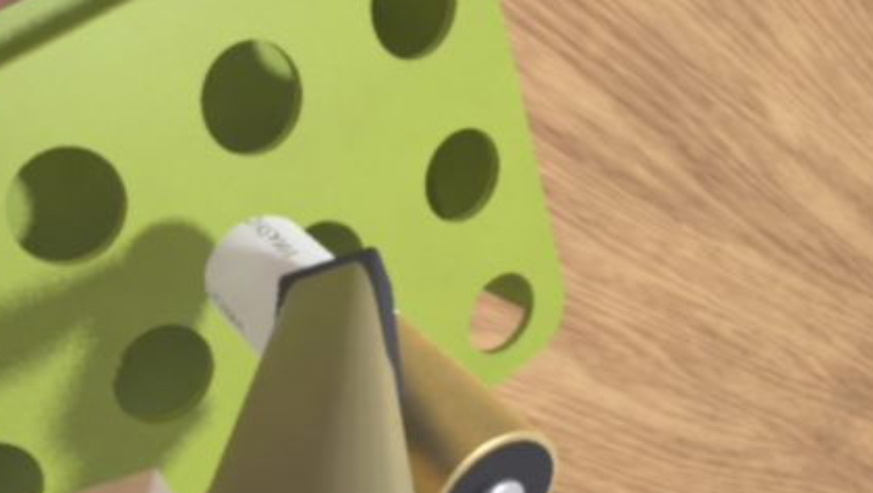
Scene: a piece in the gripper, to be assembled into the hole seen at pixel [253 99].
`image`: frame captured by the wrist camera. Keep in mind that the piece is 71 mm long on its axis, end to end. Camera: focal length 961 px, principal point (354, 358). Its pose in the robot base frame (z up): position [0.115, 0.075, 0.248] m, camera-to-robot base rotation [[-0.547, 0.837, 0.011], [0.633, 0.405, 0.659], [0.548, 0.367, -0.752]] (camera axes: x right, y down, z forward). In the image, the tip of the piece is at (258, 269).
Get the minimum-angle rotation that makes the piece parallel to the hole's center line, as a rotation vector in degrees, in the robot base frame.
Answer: [3, -7, 0]

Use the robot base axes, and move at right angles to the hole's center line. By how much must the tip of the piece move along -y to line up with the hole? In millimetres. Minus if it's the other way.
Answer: 4.3

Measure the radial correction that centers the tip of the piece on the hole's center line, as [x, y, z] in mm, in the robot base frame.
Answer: [-28.0, -4.3, 0.0]

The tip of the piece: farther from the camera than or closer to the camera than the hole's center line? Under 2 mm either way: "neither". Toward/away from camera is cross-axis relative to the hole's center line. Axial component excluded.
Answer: neither

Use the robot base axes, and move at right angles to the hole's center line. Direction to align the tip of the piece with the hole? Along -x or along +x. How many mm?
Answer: -x, 28.0 mm

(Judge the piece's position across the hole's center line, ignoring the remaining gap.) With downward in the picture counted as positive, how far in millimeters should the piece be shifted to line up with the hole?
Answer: -28.3 mm

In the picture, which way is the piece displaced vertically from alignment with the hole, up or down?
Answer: Down

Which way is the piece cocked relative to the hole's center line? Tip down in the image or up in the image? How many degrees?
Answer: Up, 7.8 degrees

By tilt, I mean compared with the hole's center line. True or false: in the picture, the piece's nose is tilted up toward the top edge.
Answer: True
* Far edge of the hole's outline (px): (296, 123)
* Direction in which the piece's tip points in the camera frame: [-0.51, -0.49, 0.71]
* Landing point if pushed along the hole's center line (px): (192, 228)
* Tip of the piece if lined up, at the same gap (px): (327, 125)
